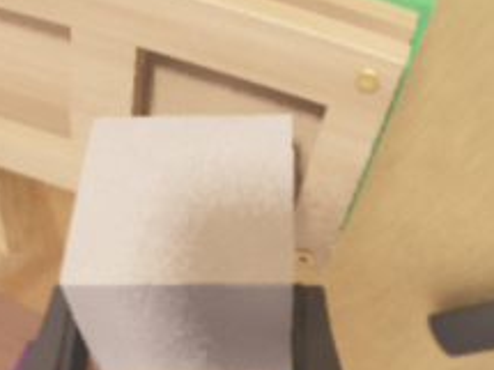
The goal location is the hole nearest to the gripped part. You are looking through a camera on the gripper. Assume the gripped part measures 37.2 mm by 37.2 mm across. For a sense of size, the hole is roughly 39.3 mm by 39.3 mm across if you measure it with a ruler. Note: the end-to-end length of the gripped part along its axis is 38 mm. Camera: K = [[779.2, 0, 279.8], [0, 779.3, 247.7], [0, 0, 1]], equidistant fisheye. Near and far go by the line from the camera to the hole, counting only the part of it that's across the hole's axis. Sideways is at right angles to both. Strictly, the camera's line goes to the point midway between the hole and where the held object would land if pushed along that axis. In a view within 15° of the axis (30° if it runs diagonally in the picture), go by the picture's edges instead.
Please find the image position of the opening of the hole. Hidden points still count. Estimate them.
(217, 144)
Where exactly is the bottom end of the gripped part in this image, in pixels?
(199, 180)
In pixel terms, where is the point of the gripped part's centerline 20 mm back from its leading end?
(192, 260)
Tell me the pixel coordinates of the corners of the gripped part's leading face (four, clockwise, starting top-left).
(94, 116), (291, 114), (289, 236), (124, 236)
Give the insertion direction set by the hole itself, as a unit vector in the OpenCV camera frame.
[0.25, -0.74, 0.62]
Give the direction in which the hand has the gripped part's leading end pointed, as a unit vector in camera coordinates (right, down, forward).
[0.00, -0.80, 0.59]
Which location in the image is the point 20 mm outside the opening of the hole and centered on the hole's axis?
(185, 212)
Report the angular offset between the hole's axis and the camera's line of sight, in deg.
46°
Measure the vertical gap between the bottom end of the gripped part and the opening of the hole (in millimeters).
9.4 mm
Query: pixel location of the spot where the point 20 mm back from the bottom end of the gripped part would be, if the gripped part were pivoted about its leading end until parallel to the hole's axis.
(165, 253)
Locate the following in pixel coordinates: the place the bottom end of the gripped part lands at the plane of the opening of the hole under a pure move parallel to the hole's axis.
(213, 150)
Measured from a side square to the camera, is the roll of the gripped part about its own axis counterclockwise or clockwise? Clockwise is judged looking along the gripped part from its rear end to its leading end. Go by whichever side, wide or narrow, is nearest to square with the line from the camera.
Counterclockwise
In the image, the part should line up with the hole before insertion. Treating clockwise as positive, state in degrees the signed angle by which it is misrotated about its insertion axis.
-11°
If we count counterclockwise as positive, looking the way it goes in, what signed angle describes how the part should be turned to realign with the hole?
-11°
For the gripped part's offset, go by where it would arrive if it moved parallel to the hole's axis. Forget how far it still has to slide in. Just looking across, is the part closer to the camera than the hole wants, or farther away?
farther away
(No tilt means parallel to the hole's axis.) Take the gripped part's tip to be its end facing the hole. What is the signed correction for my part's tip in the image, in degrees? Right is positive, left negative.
15°
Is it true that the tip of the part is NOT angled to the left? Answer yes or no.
no
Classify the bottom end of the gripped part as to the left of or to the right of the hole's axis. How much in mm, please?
Left, 0.2 mm
